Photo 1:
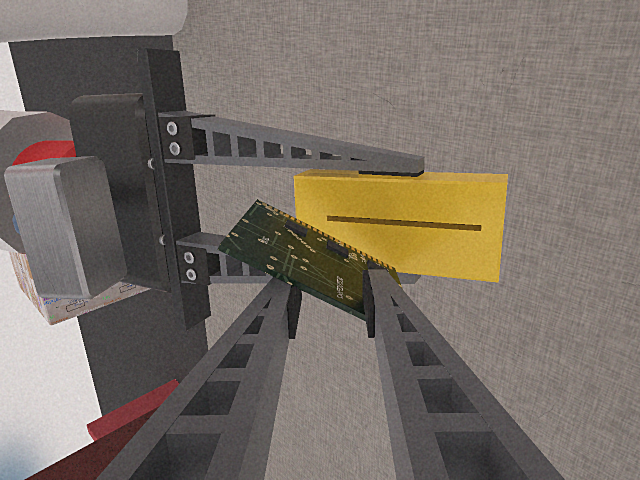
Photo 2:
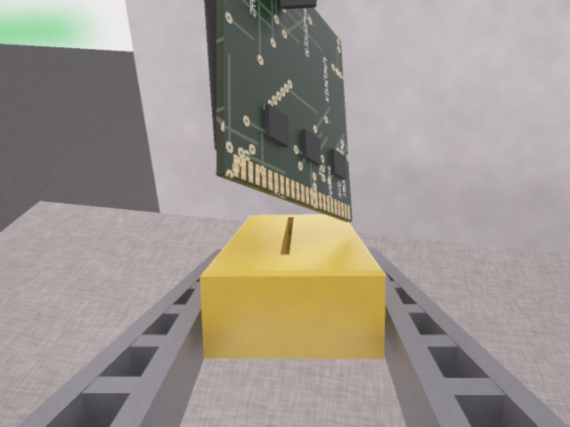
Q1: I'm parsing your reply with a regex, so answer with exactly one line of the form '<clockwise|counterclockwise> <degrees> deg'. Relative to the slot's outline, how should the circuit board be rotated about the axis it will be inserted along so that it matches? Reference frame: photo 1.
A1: counterclockwise 28.8 deg
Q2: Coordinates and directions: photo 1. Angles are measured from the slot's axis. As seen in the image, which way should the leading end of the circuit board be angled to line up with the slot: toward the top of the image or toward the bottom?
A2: top
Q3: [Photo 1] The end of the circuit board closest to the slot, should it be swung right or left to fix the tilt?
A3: It should be swung right.
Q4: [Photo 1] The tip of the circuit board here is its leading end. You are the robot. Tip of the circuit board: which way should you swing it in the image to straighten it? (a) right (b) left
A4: a
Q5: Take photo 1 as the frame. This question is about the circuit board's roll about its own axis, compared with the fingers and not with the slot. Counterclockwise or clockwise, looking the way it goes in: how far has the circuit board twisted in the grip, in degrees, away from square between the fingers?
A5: clockwise, 28.8 degrees
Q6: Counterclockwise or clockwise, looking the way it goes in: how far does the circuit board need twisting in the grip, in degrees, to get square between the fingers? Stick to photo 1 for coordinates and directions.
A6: counterclockwise, 28.8 degrees
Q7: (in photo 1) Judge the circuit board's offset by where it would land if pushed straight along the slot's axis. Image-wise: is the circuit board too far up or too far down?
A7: Too far down
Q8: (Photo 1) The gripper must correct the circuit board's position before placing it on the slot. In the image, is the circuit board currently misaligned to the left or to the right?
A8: To the left
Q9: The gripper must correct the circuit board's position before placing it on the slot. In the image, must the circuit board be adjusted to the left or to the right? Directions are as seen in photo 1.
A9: To the right
